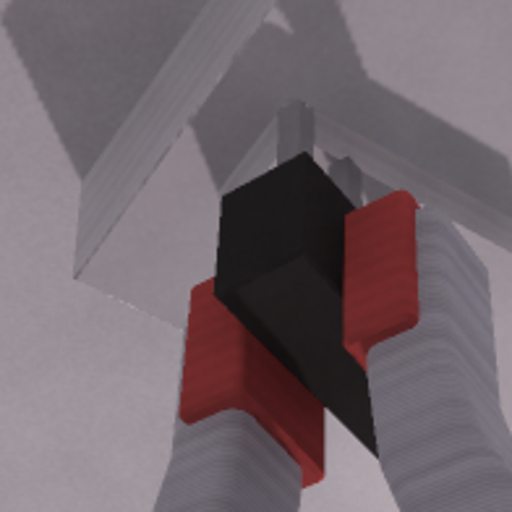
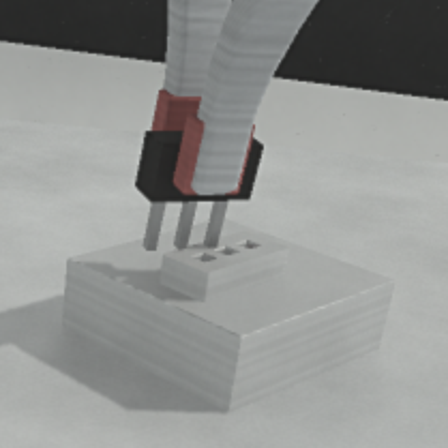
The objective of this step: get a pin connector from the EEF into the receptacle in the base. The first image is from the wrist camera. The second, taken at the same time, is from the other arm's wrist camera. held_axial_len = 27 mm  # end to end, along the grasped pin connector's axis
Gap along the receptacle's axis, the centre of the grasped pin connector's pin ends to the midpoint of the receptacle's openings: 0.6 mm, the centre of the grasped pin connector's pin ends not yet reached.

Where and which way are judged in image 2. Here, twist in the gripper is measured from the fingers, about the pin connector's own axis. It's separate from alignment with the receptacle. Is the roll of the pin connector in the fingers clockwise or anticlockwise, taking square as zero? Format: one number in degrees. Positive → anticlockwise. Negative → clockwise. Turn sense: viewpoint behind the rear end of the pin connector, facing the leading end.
3
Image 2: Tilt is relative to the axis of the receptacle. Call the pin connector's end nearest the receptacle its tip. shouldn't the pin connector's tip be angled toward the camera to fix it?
yes
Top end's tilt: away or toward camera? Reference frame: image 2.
toward
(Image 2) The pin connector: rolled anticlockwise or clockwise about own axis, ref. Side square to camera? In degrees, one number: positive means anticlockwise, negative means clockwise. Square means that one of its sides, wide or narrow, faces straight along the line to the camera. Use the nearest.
31
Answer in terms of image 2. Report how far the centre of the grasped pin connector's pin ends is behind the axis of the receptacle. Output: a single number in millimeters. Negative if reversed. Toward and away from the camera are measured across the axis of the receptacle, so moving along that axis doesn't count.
-3
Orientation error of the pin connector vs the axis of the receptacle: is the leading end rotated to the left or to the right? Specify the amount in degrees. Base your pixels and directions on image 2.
left, 5°
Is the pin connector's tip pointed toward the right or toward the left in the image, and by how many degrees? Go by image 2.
Toward the left, 5°
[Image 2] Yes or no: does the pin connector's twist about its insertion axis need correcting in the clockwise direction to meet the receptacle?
No
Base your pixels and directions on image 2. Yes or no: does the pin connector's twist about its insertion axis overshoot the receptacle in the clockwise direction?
Yes
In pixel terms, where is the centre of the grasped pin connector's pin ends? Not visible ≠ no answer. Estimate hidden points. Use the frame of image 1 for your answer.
[344, 169]
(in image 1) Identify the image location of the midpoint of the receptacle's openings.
[379, 252]
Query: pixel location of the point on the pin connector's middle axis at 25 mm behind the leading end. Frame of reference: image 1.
[344, 351]
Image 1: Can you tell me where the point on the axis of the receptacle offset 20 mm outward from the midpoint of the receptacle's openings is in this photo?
[398, 381]
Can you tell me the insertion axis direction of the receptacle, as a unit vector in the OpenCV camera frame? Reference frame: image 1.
[-0.07, -0.62, 0.78]
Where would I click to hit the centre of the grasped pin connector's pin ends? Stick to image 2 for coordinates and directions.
[179, 246]
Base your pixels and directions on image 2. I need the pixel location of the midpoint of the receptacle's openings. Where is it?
[226, 250]
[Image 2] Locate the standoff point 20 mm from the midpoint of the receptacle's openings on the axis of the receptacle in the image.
[239, 167]
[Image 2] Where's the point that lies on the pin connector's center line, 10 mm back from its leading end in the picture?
[189, 207]
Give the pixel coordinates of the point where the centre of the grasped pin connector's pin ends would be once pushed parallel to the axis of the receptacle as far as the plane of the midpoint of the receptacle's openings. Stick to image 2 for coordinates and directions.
[179, 249]
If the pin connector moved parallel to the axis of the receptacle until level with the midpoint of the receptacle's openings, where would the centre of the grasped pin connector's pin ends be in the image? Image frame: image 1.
[344, 165]
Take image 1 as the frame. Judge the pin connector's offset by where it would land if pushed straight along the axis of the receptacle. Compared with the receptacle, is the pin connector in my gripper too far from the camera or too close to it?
It's too close to the camera.
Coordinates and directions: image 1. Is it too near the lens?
Yes
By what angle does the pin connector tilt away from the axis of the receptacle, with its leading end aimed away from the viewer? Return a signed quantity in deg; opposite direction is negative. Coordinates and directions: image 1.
-5
